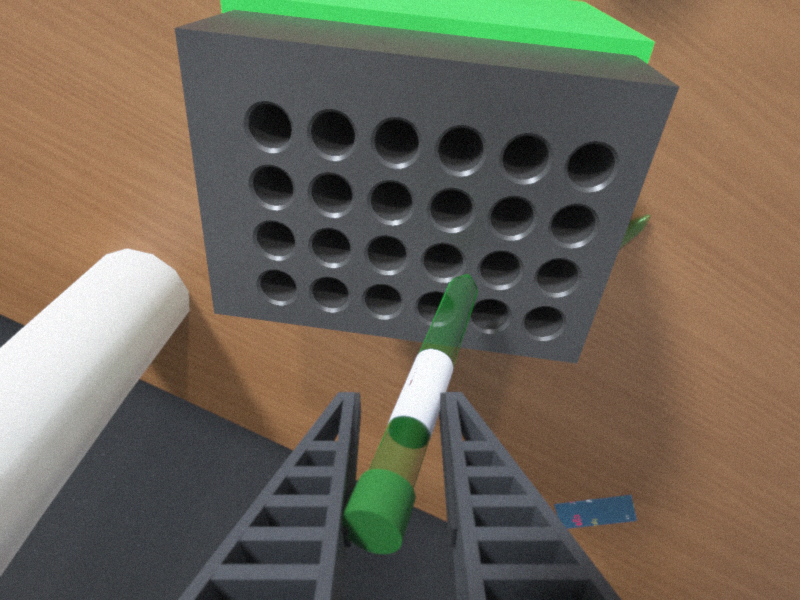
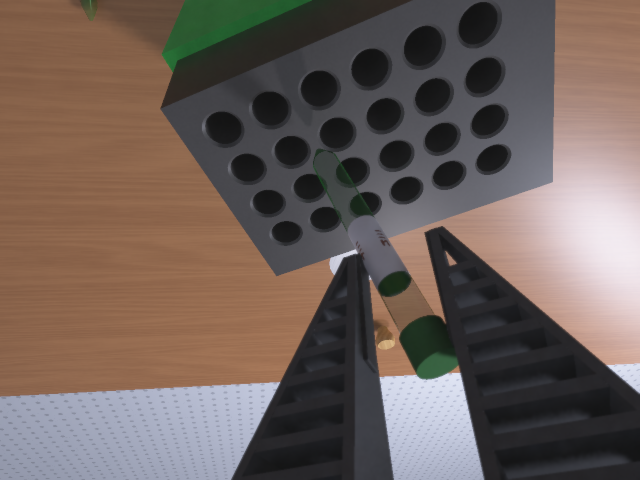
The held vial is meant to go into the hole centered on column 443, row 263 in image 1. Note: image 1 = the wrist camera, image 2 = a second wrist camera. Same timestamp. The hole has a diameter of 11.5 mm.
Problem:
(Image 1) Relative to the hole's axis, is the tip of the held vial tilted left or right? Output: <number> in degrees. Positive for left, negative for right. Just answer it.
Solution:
-10

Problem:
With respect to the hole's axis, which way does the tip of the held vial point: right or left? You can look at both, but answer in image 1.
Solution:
Right

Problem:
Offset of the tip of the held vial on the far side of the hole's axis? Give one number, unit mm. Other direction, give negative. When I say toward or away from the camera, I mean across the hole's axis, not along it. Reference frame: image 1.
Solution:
1

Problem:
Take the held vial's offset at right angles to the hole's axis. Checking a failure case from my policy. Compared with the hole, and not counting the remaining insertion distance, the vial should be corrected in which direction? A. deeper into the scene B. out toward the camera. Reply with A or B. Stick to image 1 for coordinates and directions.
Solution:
B

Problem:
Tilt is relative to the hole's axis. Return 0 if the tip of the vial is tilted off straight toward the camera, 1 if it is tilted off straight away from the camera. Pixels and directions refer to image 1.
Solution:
1
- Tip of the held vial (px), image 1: (467, 277)
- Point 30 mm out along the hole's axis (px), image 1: (438, 325)
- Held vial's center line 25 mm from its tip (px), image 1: (449, 325)
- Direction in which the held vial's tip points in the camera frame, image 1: [0.28, -0.50, 0.82]
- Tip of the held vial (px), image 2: (318, 151)
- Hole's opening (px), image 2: (336, 134)
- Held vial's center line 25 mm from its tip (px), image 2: (342, 193)
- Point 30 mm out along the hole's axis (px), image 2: (350, 187)
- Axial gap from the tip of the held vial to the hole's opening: 6 mm
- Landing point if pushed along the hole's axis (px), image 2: (317, 142)
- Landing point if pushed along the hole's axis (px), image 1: (467, 266)
